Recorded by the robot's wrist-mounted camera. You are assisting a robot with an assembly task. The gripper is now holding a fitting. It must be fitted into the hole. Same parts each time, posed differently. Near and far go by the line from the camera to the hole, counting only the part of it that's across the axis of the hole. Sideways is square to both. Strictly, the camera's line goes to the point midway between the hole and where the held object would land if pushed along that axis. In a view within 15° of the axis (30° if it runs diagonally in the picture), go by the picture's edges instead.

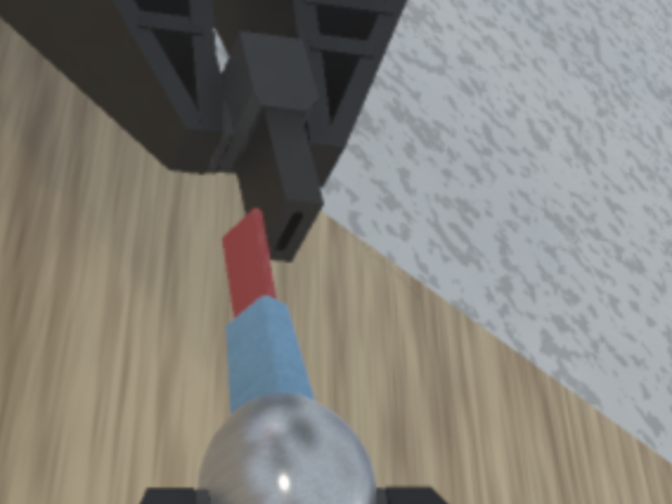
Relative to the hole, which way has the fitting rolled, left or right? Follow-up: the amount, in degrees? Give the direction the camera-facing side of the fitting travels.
right, 21°

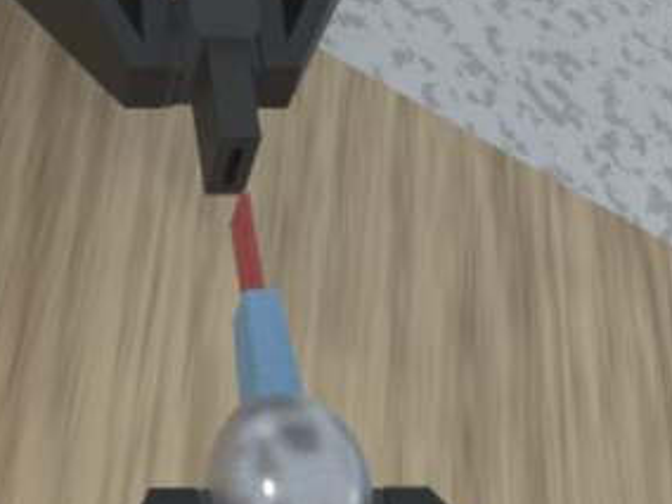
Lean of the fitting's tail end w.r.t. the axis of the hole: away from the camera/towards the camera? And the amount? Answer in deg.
0°
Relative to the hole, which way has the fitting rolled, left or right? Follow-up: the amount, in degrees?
0°

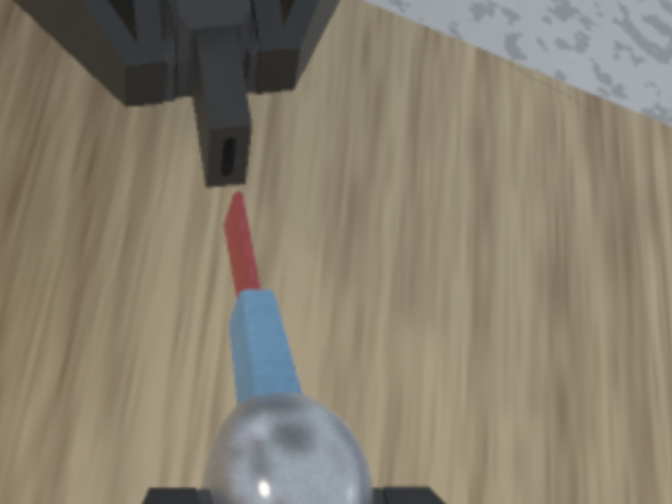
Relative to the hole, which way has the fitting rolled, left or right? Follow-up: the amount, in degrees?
right, 8°

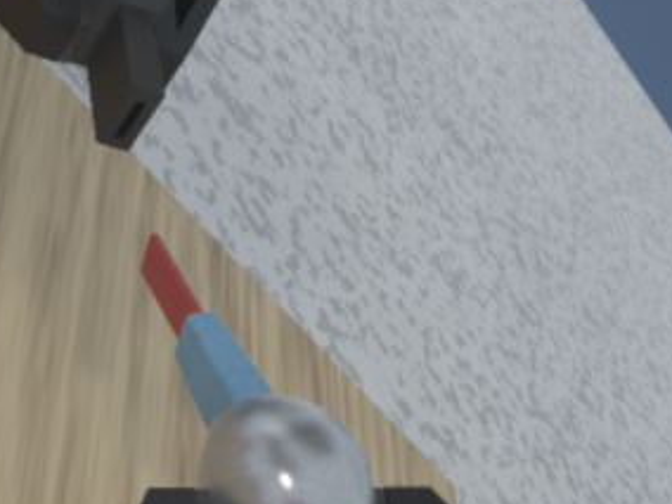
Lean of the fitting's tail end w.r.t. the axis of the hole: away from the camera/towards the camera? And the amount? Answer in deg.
towards, 3°
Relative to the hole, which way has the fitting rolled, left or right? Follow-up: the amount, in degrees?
left, 15°
